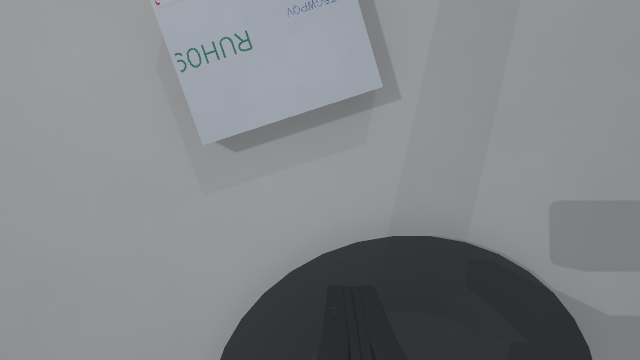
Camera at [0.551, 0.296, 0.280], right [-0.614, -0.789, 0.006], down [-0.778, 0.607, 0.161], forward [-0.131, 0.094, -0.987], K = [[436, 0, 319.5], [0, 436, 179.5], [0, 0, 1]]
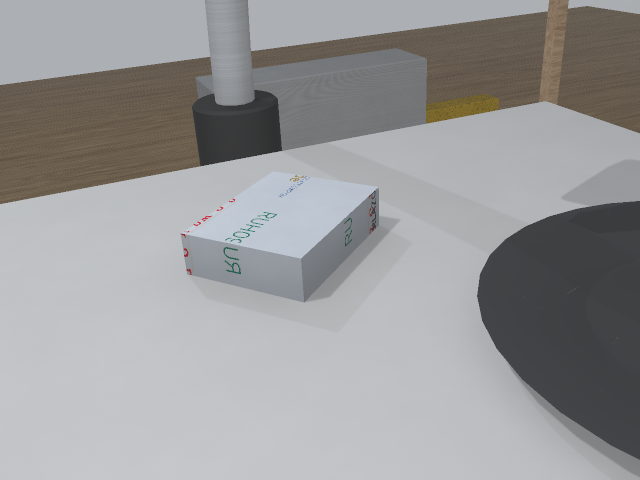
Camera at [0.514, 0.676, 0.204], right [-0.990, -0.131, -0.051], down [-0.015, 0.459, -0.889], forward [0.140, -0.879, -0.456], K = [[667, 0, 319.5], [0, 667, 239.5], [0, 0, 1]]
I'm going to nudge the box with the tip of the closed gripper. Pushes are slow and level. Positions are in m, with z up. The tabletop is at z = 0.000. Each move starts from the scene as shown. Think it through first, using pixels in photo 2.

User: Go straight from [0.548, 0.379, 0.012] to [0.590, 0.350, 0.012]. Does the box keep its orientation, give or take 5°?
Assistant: Center of mass: [286, 228]
Path: [348, 303] to [281, 274]
Looking along the push, its line passes 0.042 m left of the center of mass.
Pushing on the left turns it clockwise.
Answer: No.

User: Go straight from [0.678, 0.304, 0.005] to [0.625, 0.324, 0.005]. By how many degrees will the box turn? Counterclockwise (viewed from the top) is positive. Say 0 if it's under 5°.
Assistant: Center of mass: [286, 228]
Path: [162, 245] to [234, 261]
Looking along the push, its line passes 0.037 m right of the center of mass.
Pushing on the right turns it counterclockwise.
Answer: 23

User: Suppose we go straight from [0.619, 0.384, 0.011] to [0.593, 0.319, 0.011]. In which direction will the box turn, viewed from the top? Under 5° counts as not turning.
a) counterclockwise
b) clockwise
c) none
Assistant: Center of mass: [286, 228]
Path: [217, 305] to [285, 250]
Looking along the push, its line passes 0.012 m right of the center of mass.
Pushing on the right turns it counterclockwise.
Answer: a
